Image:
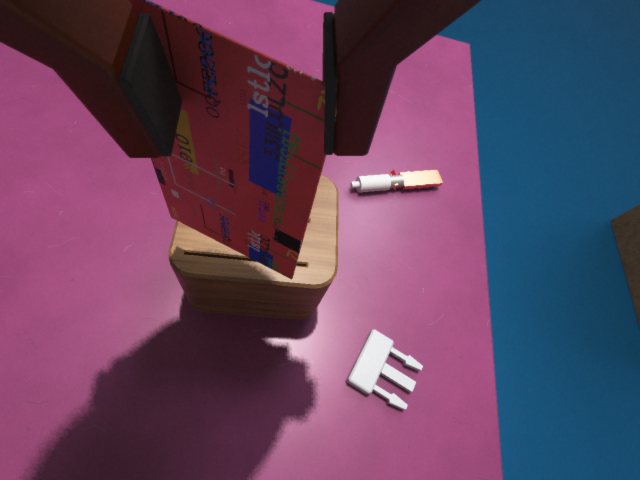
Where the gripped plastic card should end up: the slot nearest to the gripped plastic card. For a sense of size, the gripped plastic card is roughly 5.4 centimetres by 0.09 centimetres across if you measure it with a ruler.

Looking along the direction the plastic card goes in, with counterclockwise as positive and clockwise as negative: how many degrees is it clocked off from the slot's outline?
-24°
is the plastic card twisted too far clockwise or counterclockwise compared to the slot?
clockwise
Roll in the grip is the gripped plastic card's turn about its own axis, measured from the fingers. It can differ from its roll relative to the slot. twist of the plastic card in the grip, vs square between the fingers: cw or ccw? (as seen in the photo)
cw
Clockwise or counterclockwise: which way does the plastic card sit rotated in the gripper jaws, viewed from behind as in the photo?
Clockwise
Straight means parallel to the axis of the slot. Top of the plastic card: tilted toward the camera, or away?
Away
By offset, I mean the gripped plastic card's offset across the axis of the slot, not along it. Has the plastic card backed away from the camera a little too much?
No
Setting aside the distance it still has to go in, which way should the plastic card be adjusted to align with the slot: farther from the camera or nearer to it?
Farther
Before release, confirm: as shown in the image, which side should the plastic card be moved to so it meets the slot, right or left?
Right
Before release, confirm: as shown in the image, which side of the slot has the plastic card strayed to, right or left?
Left
